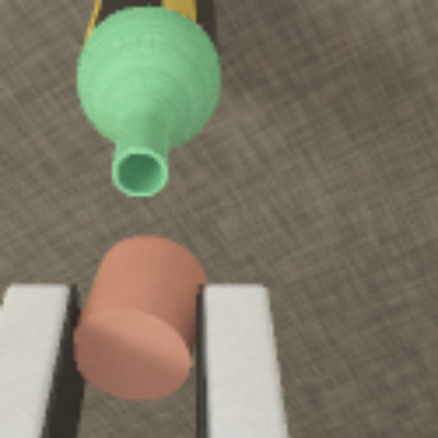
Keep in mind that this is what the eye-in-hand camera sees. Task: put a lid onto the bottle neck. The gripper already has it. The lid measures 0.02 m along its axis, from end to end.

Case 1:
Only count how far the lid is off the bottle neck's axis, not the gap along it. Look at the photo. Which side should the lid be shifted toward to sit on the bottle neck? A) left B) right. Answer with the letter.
A
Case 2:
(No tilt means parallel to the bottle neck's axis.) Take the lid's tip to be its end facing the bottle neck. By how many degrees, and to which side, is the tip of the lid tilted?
8° to the right
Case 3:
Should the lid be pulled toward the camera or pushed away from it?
pushed
